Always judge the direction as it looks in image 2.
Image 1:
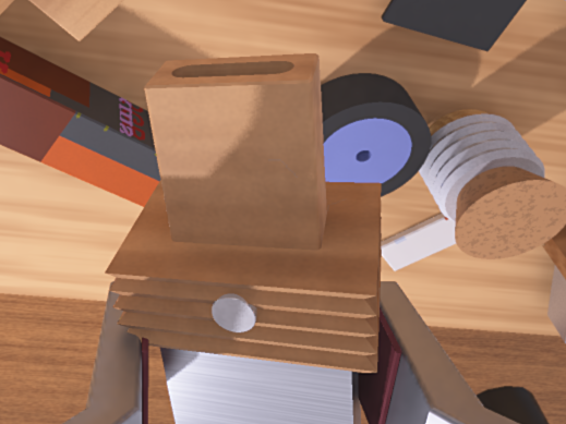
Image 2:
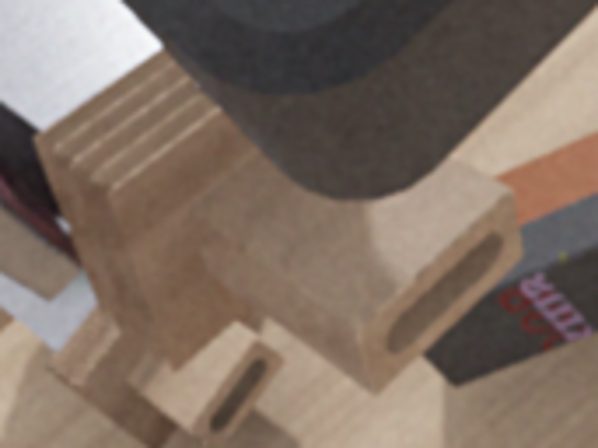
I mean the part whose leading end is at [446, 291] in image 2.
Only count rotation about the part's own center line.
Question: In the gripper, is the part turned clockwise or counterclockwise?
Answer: clockwise
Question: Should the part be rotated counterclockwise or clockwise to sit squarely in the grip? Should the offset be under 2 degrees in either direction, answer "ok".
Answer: counterclockwise
